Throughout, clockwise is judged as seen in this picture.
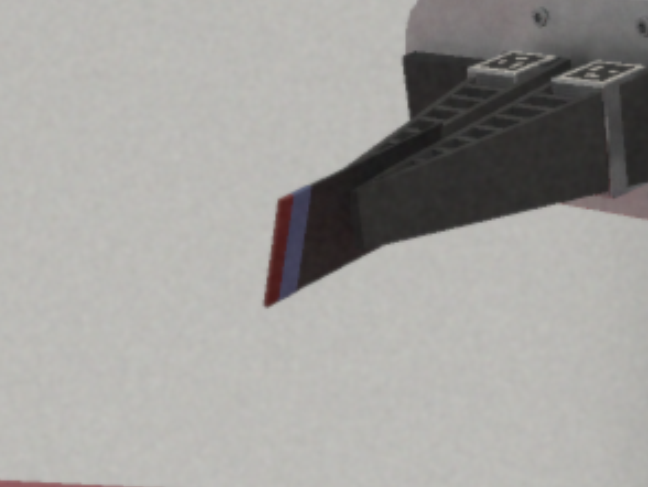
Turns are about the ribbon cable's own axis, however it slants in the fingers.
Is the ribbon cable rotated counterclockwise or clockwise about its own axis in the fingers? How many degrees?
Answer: clockwise, 20.0°

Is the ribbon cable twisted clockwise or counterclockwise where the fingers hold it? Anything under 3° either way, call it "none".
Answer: clockwise
